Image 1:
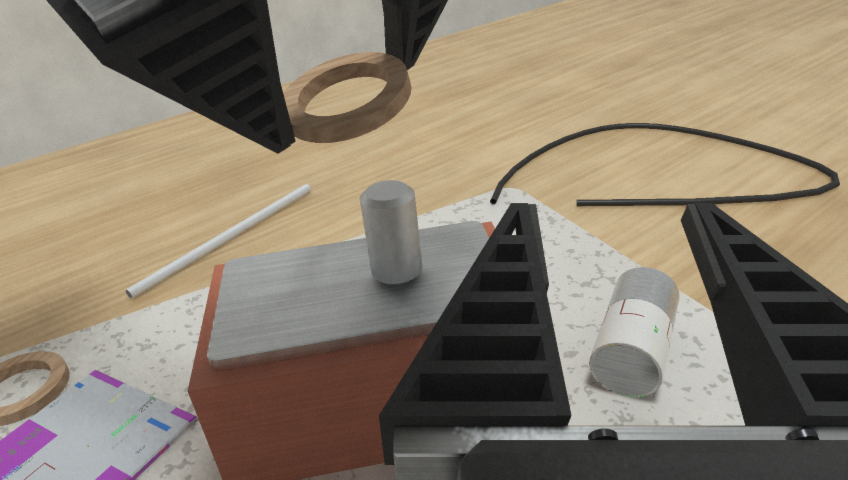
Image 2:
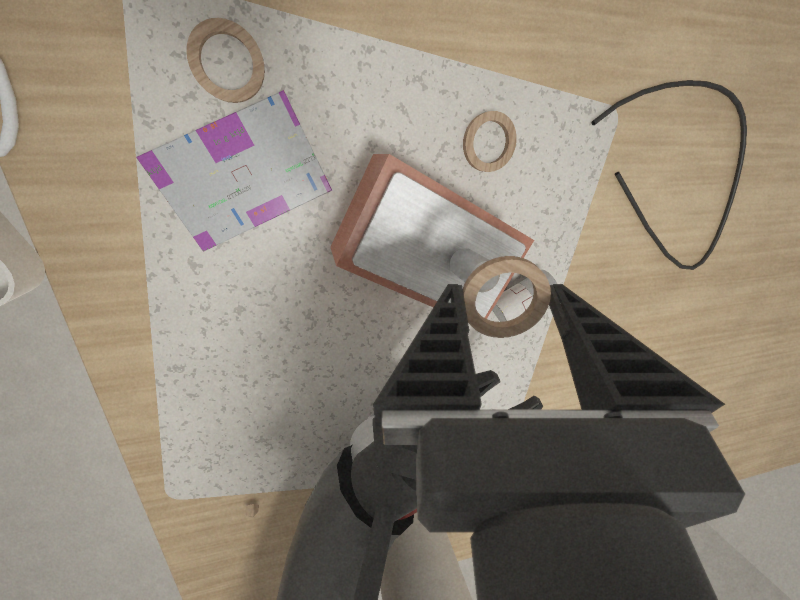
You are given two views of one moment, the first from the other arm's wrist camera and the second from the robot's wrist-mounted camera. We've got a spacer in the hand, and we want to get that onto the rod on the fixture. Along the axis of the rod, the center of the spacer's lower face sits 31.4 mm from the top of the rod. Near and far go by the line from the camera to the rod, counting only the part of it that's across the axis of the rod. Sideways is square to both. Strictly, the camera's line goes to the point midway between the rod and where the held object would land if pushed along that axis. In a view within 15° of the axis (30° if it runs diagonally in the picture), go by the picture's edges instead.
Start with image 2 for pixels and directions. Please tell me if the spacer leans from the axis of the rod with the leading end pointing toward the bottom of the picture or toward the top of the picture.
Up

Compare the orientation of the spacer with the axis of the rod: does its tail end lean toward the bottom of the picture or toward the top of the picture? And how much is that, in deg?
12° down

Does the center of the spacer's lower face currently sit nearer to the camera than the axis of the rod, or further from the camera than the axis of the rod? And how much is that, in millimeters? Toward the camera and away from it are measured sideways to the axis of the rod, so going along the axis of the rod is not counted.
7.8 mm nearer

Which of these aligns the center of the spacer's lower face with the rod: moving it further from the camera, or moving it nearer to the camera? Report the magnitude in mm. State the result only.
7.8 mm further

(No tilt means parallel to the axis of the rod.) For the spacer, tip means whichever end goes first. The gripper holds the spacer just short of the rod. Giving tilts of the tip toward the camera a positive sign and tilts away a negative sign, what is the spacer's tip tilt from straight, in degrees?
-9°

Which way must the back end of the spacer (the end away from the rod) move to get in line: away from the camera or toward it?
Away from the camera

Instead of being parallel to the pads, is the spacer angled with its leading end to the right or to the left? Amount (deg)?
0°

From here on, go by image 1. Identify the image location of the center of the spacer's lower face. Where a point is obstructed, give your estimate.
(347, 102)

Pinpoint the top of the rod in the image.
(386, 190)

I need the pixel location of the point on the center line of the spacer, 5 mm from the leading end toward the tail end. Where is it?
(342, 88)

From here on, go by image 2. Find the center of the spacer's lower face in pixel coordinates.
(503, 296)

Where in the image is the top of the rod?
(486, 277)

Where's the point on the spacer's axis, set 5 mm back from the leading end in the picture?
(506, 300)

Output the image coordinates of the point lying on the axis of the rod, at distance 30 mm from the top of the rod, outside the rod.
(516, 297)

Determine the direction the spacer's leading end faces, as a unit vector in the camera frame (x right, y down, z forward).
[0.00, -0.46, 0.89]

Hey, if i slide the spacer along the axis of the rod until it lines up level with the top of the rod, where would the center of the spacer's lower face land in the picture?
(473, 275)

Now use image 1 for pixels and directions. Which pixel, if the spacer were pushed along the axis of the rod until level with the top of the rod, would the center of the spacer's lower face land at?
(362, 196)

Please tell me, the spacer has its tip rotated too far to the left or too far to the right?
Too far to the right.

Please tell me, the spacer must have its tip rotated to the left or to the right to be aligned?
To the left.

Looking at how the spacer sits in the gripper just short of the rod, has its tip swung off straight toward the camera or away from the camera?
Its tip has swung 11° away from the camera.

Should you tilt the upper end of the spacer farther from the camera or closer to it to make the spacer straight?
farther
